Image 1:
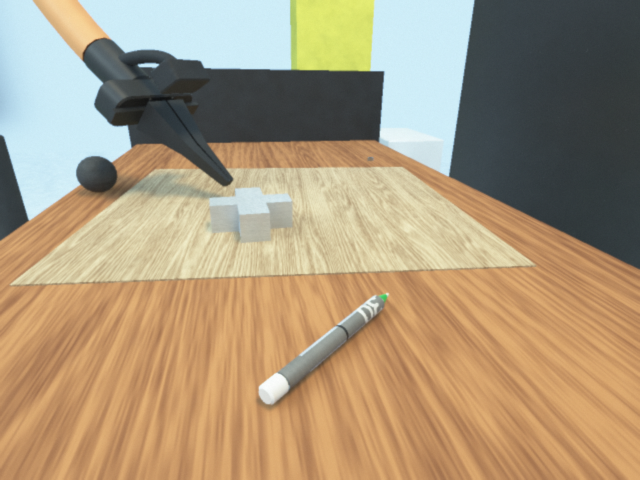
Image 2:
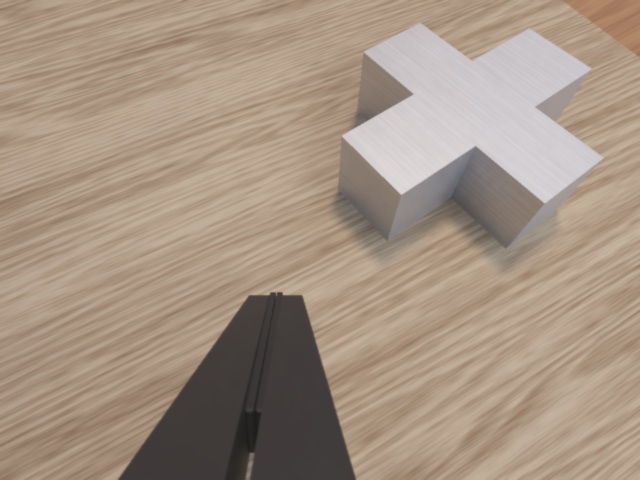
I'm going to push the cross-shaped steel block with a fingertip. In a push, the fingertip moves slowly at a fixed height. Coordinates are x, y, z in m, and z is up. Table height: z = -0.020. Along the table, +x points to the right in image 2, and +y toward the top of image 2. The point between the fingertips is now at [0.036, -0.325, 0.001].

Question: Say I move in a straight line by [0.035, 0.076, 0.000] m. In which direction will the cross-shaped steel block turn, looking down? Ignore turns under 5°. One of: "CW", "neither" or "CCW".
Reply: CW

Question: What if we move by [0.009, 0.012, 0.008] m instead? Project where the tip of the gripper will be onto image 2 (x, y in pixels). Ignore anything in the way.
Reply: [313, 251]

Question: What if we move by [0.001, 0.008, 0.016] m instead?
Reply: [279, 249]
